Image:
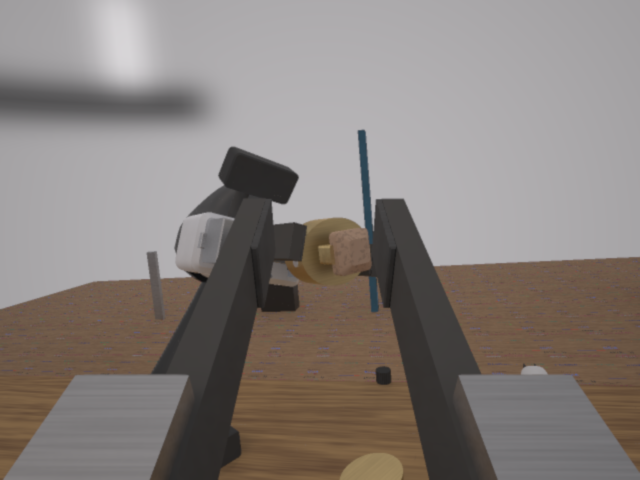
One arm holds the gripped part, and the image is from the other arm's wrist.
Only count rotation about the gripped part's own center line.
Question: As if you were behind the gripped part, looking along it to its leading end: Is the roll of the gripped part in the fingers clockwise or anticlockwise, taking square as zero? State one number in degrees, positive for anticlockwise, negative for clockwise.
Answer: -19

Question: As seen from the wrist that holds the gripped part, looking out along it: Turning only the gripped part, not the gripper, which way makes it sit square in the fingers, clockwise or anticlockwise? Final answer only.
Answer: Anticlockwise
